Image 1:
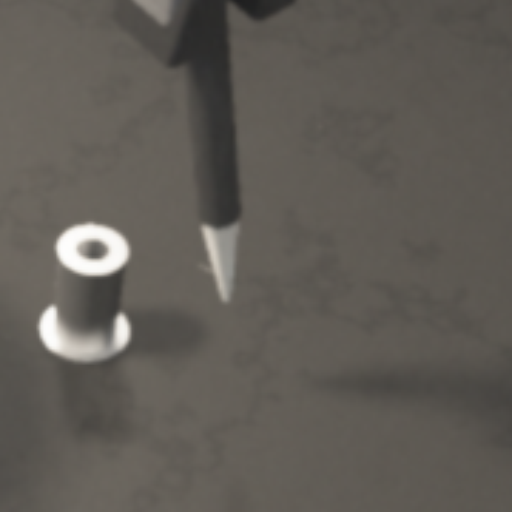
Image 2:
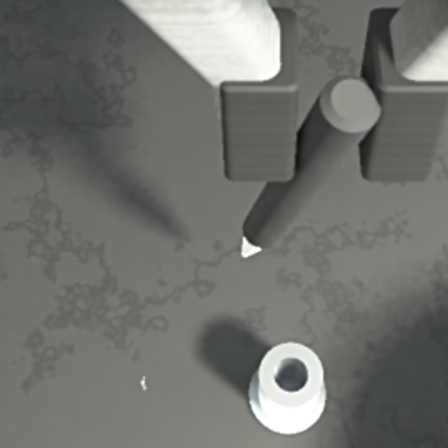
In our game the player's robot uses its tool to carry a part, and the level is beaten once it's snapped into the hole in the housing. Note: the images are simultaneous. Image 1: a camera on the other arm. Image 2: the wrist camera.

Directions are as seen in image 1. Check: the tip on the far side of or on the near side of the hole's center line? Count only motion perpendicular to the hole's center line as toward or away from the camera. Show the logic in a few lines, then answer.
Tip at (226, 299), hole at (92, 249)
Gap along the axis ≈ 0.3 mm
Pushed straight in, it lands at (226, 300)
Its miss has a component of 32.1 px to the near side
Scale that way ≈ 3.99 px/mm
Offset = 32.1 / 3.99 = 8.0 mm
Final answer: near side
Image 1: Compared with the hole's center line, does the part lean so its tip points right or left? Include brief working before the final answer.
Tip at (226, 299)
50 mm back along its center line: (207, 67)
If it were straight, that would be at (273, 57)
The difference has a component of 64.7 px left
At about 6.97 px/mm, that's 64.7 / 6.97 = 9.3 mm
Its tail end leans asin(9.3 / 50) = 11° that way, so its tip points right
Final answer: right
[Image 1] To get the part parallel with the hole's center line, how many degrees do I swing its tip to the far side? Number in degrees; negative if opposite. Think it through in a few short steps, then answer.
If it were straight, the part would be seen about 46° from end-on
It's seen about 43° from end-on
Its tail end leans 46 - 43 = 3° to the near side, so its tip points to the far side
Final answer: -3
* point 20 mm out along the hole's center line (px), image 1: (101, 161)
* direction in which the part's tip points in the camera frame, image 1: [0.21, 0.67, 0.71]
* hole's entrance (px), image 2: (291, 374)
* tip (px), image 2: (244, 254)
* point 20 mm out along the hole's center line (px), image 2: (295, 351)
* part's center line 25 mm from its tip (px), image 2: (266, 222)
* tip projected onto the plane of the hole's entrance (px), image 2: (244, 254)
